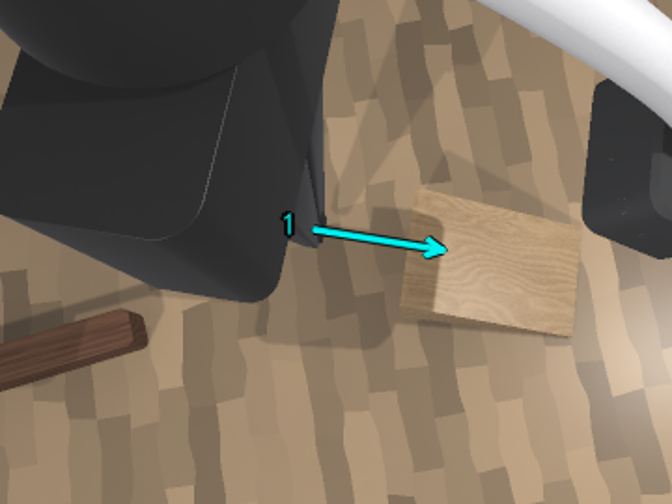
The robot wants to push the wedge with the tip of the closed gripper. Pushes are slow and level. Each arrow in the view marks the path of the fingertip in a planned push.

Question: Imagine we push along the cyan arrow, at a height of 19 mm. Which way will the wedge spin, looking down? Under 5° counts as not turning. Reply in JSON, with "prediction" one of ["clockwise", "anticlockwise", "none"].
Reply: {"prediction": "none"}
